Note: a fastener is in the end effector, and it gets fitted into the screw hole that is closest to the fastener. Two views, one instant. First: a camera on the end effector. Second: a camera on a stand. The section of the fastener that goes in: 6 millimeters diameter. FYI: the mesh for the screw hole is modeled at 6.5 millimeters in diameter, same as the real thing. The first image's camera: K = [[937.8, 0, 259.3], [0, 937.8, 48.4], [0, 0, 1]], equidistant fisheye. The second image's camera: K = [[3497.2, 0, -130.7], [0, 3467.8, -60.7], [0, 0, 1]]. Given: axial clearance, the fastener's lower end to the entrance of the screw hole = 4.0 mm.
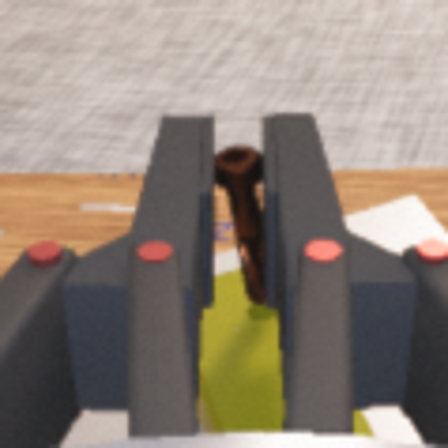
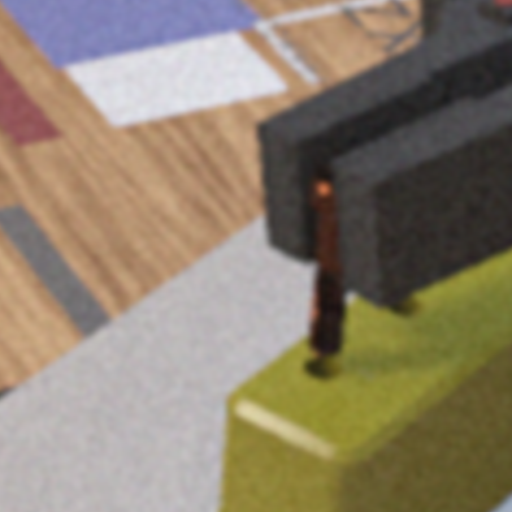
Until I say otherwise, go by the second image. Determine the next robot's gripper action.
It's lined up and straight, so slide it straight in.
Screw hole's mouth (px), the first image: (262, 310)
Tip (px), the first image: (260, 295)
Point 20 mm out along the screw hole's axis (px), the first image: (248, 232)
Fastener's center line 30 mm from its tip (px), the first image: (238, 171)
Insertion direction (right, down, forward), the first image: [0.14, 0.90, 0.42]
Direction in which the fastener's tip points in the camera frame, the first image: [0.14, 0.89, 0.43]
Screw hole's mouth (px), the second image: (323, 368)
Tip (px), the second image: (324, 347)
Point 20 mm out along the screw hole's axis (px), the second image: (332, 267)
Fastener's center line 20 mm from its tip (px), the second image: (334, 246)
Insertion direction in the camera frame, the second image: [-0.01, 0.87, 0.50]
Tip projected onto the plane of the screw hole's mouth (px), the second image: (323, 367)
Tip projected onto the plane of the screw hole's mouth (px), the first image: (263, 310)
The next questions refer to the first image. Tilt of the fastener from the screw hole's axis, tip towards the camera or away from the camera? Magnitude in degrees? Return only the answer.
0 degrees
